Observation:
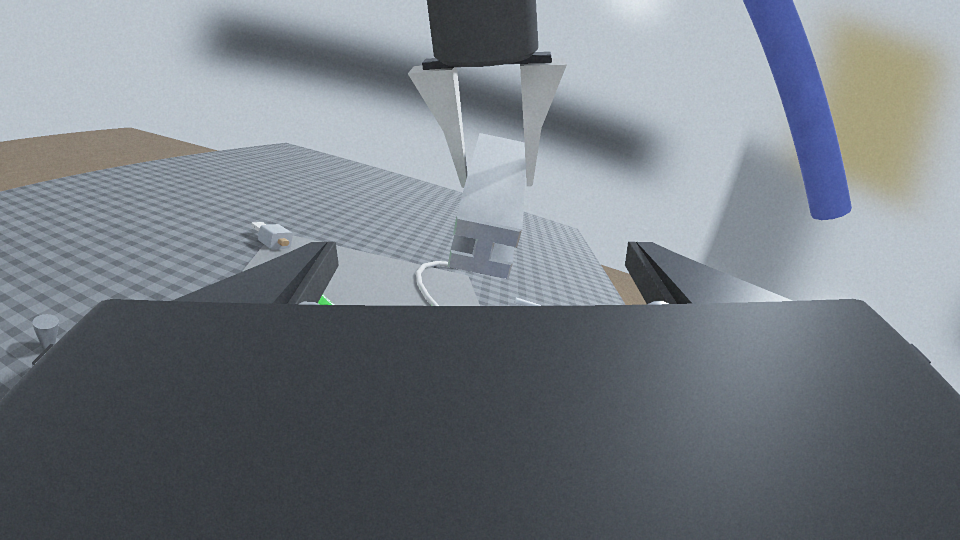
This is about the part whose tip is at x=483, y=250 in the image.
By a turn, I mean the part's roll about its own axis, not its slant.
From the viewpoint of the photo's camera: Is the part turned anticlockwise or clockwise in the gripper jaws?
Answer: clockwise
